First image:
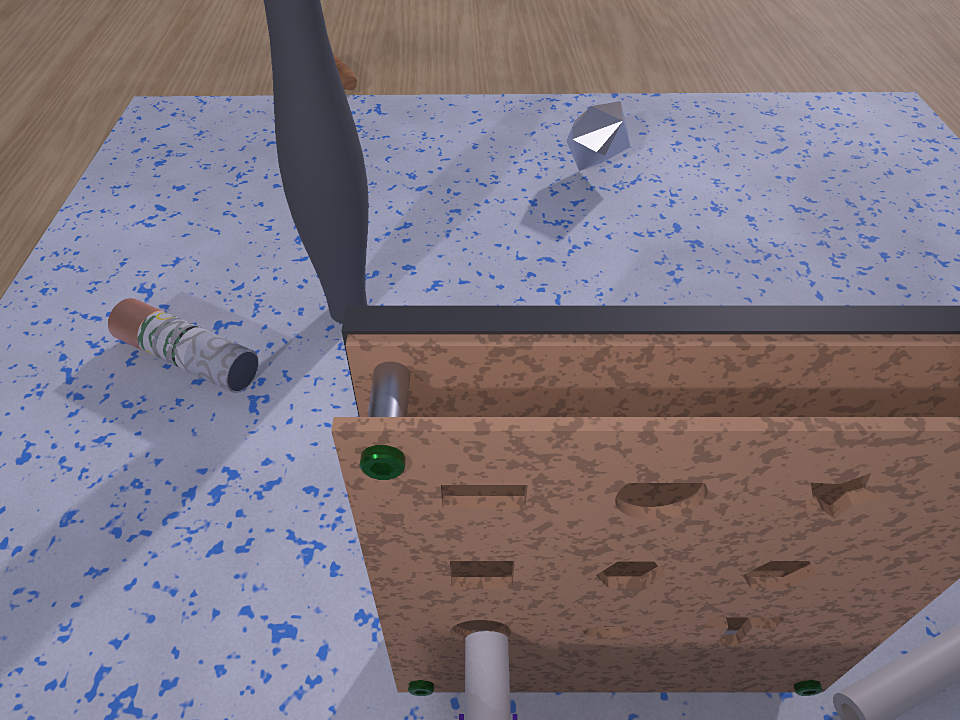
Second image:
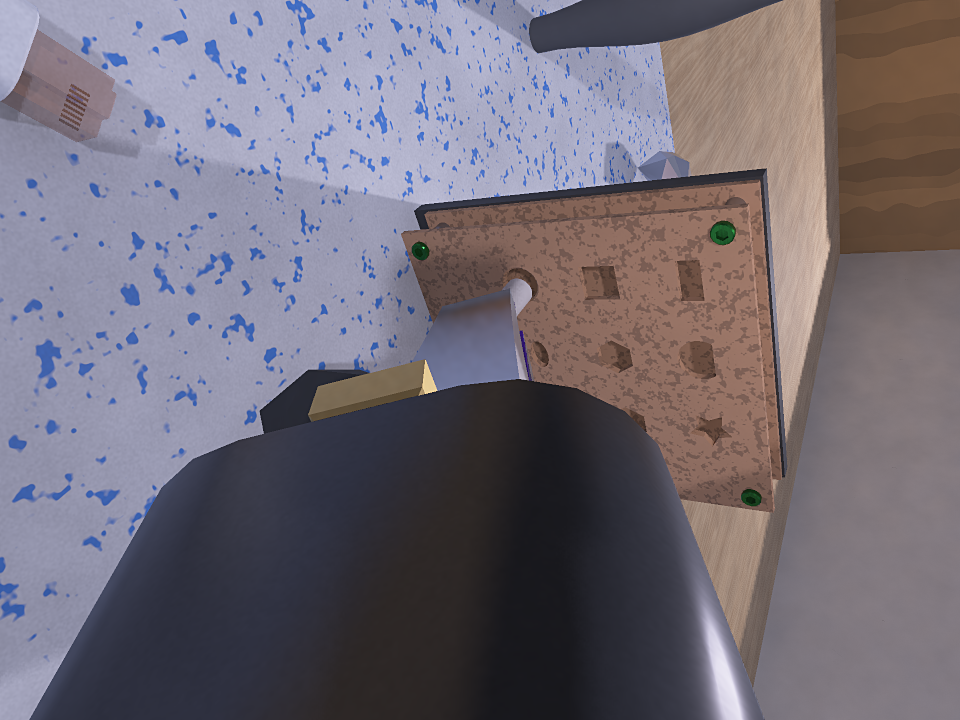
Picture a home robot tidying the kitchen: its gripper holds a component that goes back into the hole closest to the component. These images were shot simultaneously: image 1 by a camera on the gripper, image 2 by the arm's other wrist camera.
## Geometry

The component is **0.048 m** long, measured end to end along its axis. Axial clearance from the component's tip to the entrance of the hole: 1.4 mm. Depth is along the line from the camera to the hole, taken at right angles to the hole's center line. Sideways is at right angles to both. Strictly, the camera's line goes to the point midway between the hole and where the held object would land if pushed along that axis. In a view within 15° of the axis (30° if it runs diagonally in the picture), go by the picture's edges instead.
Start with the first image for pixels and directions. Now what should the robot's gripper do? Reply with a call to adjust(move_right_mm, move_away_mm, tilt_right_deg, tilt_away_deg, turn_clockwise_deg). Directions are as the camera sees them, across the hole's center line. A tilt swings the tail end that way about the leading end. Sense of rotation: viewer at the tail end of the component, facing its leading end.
adjust(-1.1, 0.0, 0, 0, 0)
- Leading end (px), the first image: (486,639)
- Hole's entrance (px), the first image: (480,631)
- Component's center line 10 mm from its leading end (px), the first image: (487,698)
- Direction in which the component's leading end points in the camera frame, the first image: [0.00, -0.74, 0.67]
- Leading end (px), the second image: (519,290)
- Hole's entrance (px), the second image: (520,285)
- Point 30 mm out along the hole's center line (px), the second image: (470,344)
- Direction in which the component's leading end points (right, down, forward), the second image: [0.46, -0.57, 0.68]
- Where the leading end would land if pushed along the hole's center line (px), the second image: (521,288)
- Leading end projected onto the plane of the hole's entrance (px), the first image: (486,631)
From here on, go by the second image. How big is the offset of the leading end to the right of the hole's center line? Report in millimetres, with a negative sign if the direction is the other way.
0.8
